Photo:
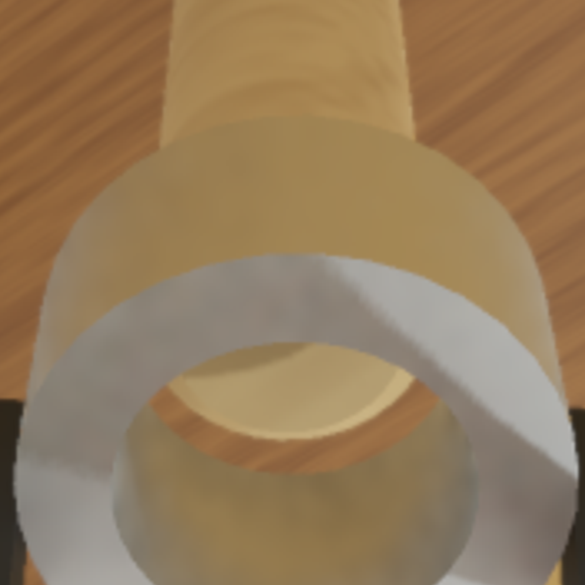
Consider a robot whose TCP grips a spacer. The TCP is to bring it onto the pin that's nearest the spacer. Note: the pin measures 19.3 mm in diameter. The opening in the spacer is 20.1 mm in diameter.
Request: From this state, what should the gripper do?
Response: Move the spacer 4.9 mm away from the camera. Then push it straight on.
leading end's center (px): [292, 341]
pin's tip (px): [288, 337]
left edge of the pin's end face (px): [171, 338]
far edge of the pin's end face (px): [289, 432]
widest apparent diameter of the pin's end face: 234 px
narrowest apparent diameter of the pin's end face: 196 px
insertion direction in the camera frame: [0.04, -0.58, 0.82]
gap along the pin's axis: 8.3 mm
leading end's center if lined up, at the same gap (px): [288, 408]
